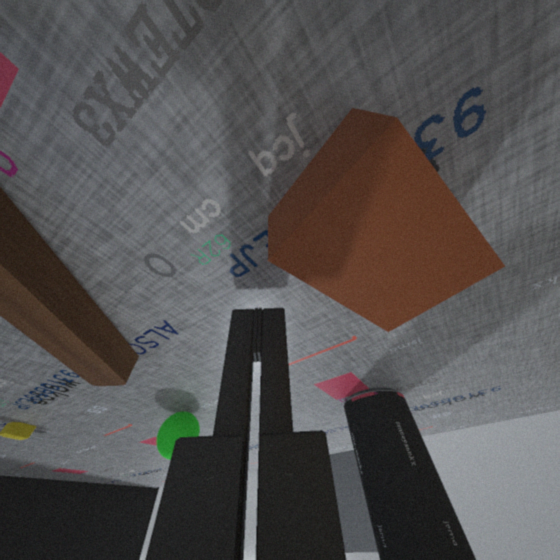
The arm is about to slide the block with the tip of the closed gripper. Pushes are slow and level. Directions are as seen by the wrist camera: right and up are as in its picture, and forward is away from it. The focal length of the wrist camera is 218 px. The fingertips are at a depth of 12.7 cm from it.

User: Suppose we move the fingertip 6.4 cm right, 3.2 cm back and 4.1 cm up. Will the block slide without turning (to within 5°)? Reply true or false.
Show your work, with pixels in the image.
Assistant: The push goes from [258, 312] to [398, 230].
In the image, it goes mostly right.
The center of mass is at [373, 238]. Projected to the push's height, it's at [367, 229].
The push's line passes below the center of mass.
Pushing right, below the center of mass, turns it counterclockwise.
Answer: false

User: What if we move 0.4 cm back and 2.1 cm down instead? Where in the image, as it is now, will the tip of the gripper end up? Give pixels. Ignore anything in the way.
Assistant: [258, 350]

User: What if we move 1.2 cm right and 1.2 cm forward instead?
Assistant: [278, 310]
